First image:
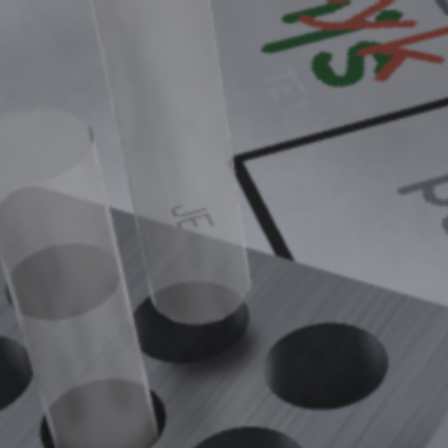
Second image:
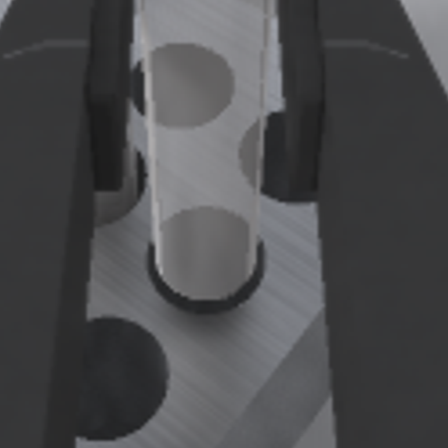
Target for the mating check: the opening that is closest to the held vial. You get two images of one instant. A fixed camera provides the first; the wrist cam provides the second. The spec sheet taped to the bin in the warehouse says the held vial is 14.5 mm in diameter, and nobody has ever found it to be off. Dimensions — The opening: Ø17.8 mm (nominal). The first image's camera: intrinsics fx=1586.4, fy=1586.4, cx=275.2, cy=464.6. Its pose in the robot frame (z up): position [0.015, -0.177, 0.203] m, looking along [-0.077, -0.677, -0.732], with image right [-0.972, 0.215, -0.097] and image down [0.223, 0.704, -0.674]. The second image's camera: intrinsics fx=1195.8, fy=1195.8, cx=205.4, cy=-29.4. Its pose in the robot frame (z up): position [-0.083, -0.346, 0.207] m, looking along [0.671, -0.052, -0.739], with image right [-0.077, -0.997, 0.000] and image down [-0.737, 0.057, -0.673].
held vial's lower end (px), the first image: (201, 293)
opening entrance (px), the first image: (189, 321)
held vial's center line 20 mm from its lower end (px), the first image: (182, 182)
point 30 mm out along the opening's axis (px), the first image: (158, 154)
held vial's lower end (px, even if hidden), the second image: (205, 257)
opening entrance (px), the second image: (206, 258)
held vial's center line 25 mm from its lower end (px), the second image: (205, 160)
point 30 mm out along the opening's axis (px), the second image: (206, 144)
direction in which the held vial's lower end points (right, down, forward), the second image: [0.00, 0.67, 0.74]
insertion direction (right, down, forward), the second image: [0.00, 0.67, 0.74]
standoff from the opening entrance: 4.9 mm
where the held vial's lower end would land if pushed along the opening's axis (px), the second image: (205, 273)
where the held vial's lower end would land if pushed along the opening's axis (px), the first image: (205, 318)
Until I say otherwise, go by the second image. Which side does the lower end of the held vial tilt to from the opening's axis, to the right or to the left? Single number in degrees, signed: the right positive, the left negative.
0
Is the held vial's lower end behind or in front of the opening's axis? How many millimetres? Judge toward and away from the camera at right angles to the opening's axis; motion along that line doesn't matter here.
2.5 mm in front
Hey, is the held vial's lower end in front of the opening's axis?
yes
